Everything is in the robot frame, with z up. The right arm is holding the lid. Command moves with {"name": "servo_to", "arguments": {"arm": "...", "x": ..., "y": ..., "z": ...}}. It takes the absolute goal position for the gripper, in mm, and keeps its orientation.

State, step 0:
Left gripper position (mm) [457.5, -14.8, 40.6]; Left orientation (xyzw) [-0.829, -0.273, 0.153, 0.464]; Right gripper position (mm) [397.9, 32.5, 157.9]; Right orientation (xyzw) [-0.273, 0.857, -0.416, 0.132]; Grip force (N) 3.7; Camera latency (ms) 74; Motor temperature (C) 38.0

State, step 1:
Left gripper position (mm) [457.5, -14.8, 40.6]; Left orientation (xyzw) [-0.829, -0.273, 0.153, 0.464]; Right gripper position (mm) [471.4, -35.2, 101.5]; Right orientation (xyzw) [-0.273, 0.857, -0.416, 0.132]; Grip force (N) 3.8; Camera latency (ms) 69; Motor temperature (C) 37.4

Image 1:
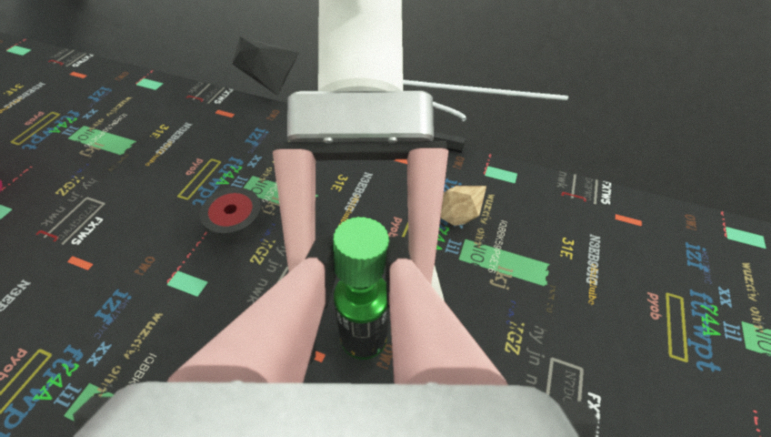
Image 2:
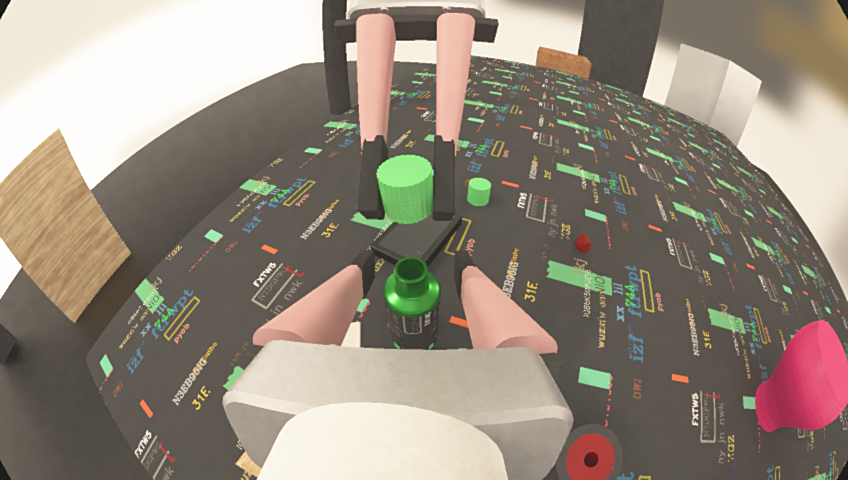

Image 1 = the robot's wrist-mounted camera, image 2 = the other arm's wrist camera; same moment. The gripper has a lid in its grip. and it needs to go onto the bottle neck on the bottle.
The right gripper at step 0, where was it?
[397.9, 32.5, 157.9]
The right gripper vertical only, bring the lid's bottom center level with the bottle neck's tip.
{"name": "servo_to", "arguments": {"arm": "right", "x": 471.4, "y": -35.2, "z": 72.0}}
